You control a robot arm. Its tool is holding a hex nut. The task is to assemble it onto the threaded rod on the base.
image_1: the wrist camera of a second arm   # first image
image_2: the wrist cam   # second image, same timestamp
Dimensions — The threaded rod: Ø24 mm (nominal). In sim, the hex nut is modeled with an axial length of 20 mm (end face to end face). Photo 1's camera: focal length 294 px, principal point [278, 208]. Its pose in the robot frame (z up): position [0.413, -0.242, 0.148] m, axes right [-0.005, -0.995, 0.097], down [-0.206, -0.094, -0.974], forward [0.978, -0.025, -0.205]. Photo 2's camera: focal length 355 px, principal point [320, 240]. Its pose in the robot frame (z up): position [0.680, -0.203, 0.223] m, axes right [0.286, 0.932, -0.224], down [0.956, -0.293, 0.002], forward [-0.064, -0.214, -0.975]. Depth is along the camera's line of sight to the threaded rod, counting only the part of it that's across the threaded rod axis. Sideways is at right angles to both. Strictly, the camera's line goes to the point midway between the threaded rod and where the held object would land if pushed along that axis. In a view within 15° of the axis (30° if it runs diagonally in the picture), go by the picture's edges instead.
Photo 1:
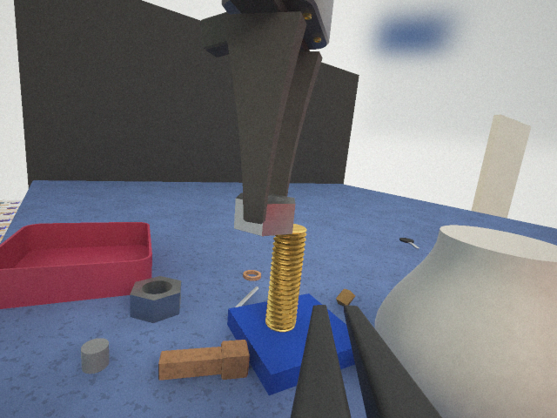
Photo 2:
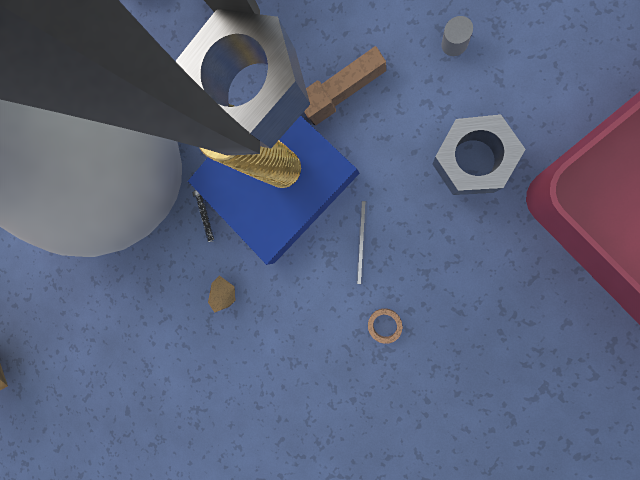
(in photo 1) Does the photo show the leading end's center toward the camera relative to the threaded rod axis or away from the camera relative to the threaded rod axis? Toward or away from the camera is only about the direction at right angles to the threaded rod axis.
toward
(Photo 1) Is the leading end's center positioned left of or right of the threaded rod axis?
left
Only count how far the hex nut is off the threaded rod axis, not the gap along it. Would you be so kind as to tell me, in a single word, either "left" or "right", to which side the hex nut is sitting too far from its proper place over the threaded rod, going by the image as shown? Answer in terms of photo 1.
left
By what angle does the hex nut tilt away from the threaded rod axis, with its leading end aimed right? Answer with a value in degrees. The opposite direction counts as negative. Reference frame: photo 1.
1
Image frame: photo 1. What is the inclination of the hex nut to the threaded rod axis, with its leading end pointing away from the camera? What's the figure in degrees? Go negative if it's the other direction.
0
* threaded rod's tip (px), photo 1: [290, 227]
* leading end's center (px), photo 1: [264, 227]
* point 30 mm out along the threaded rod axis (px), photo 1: [295, 185]
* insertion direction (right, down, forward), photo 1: [-0.10, 0.97, 0.20]
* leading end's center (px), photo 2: [257, 94]
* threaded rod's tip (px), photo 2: [220, 131]
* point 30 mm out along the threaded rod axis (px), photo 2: [173, 103]
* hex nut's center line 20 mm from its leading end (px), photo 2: [233, 70]
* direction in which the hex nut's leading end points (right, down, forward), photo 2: [0.21, 0.00, 0.98]
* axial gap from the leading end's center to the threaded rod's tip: 0.4 mm
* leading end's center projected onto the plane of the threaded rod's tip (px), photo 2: [257, 95]
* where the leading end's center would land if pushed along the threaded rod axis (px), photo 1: [264, 227]
